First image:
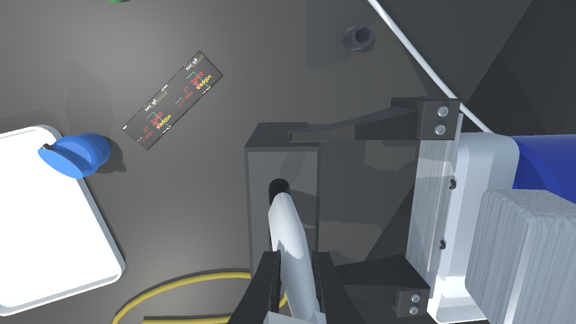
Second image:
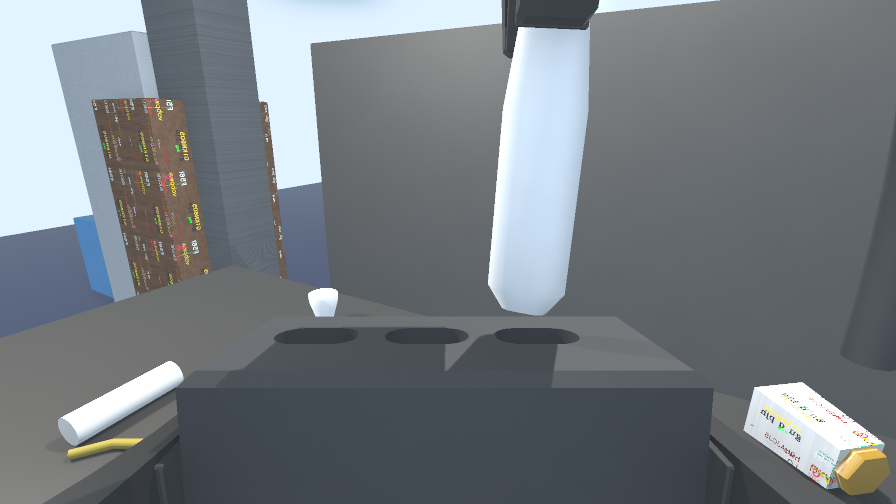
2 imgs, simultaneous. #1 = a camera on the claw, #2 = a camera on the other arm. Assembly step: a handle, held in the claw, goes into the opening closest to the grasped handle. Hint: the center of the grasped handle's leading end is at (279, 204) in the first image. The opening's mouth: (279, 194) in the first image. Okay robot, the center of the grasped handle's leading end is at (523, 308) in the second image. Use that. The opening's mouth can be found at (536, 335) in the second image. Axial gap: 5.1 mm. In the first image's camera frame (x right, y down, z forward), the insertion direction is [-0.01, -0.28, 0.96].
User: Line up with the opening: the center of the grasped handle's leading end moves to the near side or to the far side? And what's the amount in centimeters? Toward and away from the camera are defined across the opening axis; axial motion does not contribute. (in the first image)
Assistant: Near side, 0.25 cm
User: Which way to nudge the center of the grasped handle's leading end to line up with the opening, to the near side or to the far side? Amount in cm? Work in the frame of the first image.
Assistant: Near side, 0.25 cm
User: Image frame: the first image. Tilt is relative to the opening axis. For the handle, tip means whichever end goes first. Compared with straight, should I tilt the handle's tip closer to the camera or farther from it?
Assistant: Closer to the camera.
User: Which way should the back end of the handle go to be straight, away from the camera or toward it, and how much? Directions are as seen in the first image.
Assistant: Away from the camera, 4 degrees.
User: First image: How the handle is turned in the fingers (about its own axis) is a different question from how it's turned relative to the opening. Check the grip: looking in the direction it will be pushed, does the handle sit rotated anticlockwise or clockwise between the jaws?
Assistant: It sits rotated clockwise between the jaws.
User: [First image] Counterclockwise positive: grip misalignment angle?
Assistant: -23°
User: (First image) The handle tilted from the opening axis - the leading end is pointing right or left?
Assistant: Left
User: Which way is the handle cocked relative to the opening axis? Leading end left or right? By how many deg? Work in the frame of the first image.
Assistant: Left, 6°
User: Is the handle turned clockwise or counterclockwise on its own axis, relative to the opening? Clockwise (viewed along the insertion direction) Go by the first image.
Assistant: Clockwise
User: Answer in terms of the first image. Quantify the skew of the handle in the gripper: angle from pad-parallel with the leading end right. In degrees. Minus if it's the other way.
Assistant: -9
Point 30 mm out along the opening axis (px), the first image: (278, 227)
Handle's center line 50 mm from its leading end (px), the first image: (296, 271)
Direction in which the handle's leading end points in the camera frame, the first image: [-0.11, -0.22, 0.97]
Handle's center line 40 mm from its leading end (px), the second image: (547, 79)
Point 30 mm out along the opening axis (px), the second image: (540, 172)
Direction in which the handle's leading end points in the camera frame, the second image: [-0.06, 0.97, 0.23]
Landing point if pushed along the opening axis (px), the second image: (522, 335)
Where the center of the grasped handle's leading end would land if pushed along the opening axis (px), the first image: (279, 199)
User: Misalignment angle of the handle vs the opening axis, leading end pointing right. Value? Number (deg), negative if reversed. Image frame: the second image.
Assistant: -5
